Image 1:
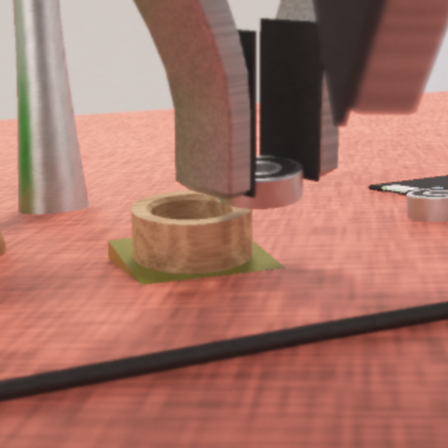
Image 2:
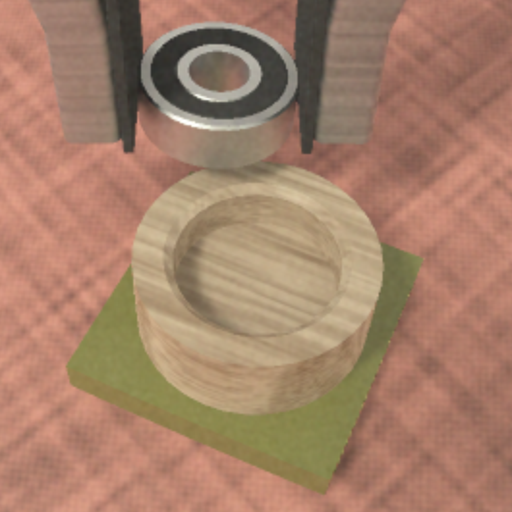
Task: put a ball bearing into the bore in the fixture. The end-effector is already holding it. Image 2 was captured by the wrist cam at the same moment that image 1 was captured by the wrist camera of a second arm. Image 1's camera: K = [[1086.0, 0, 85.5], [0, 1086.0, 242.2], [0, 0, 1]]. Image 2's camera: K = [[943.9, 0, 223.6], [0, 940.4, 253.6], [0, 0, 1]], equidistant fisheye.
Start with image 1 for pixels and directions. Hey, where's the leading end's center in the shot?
(260, 195)
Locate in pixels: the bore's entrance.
(191, 206)
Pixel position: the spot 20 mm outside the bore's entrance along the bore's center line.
(189, 123)
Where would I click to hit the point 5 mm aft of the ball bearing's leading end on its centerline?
(259, 174)
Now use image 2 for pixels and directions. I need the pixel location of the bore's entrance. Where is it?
(258, 255)
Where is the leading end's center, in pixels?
(216, 111)
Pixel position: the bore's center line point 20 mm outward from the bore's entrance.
(268, 136)
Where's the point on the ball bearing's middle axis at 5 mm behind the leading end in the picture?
(218, 80)
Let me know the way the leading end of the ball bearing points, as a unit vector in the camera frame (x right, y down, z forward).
[-0.07, 0.60, 0.80]
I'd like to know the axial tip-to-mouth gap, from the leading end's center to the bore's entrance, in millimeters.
5
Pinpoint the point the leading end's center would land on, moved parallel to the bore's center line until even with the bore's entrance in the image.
(215, 139)
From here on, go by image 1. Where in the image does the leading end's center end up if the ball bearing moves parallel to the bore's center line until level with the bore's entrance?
(260, 217)
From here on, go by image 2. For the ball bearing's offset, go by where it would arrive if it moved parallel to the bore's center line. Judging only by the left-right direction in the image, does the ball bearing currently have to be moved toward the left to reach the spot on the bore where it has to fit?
No
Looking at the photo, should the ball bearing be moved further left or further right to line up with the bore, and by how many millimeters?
Further right, 6 mm
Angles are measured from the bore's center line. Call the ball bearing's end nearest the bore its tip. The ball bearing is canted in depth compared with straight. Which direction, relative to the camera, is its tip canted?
Toward the camera
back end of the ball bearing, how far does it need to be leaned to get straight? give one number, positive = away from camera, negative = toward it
-1.8°
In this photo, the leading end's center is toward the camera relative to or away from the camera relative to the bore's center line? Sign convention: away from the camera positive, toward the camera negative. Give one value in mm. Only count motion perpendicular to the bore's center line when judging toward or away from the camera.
+17
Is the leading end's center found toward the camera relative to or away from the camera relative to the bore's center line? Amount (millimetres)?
17 mm away
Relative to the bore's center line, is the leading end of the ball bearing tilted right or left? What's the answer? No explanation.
Left
